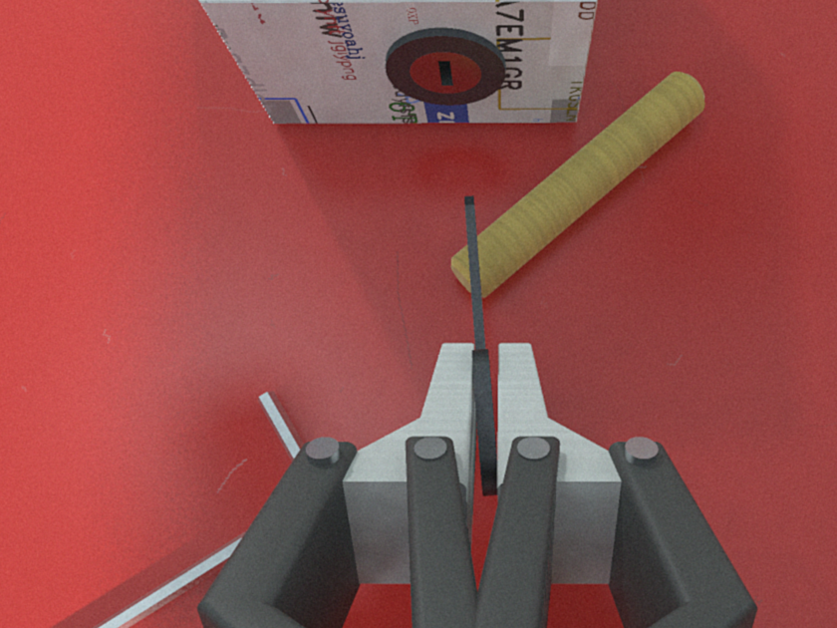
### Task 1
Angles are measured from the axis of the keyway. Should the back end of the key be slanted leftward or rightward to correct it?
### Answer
It should be slanted leftward.
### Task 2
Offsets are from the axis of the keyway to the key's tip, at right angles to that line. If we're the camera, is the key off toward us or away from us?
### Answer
away from us
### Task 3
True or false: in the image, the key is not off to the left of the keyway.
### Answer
True
